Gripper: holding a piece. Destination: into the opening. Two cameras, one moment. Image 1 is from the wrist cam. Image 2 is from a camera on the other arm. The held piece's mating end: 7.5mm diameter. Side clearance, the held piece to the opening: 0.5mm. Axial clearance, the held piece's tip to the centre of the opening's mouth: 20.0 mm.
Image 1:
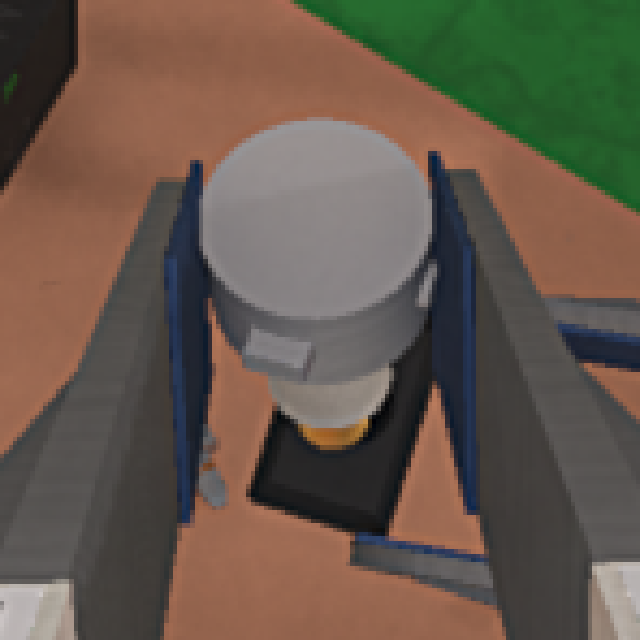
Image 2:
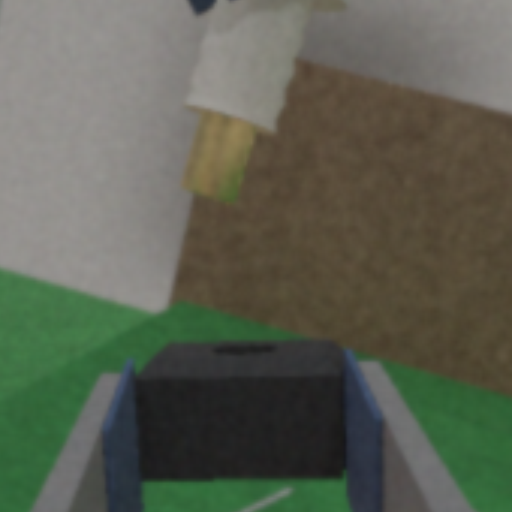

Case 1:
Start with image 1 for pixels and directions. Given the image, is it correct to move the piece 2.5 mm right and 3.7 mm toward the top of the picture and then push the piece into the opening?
Not yet. Swing the piece's tail end 20 degrees toward the bottom of the picture, pivoting on its tip. Then make that move, and push it straight in.
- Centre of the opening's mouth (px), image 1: [355, 405]
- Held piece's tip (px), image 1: [333, 417]
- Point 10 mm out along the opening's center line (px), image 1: [356, 394]
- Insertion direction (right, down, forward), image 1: [0.02, 0.15, 0.99]
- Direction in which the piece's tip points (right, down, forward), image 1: [0.05, 0.48, 0.88]
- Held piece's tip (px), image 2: [206, 196]
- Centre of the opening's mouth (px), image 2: [244, 348]
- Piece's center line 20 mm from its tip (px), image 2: [251, 43]
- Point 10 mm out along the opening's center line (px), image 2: [241, 273]
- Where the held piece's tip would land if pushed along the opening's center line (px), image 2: [213, 347]
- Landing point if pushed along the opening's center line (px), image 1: [334, 437]
